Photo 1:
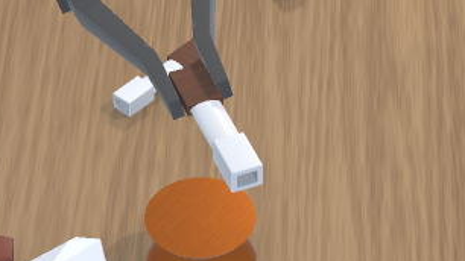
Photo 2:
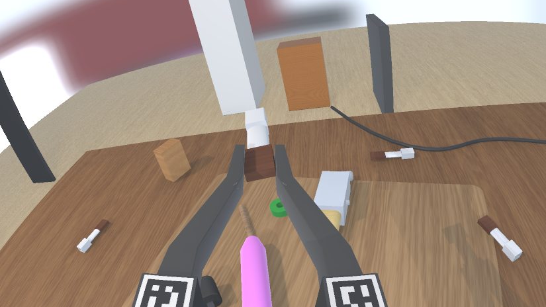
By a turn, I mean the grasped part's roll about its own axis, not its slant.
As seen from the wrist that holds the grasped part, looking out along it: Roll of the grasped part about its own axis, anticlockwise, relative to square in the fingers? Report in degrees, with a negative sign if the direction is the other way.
13
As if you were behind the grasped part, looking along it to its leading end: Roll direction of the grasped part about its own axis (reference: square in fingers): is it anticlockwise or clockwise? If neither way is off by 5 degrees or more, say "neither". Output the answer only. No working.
anticlockwise
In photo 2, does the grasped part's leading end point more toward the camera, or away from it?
away
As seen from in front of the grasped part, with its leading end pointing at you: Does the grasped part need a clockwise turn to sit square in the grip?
no
